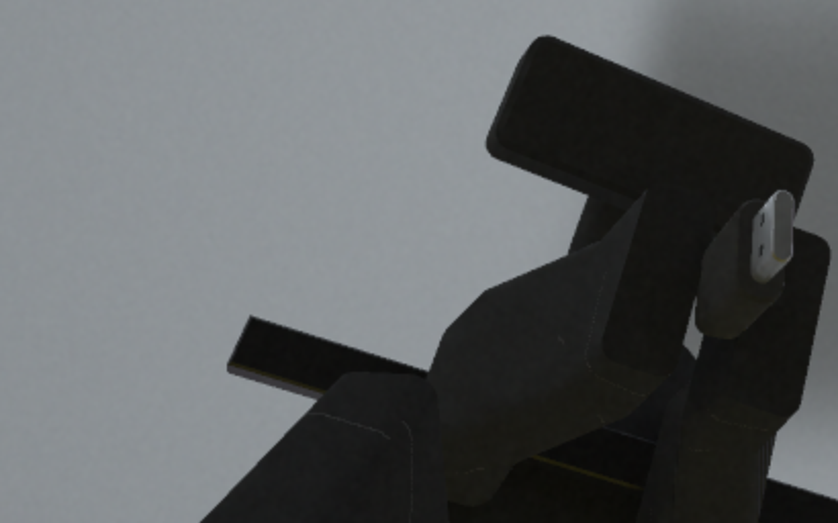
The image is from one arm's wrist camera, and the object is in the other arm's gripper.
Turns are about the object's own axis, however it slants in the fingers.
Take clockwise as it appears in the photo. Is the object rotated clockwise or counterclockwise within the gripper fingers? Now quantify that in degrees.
counterclockwise, 10.5°
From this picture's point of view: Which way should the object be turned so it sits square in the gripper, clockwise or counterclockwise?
clockwise
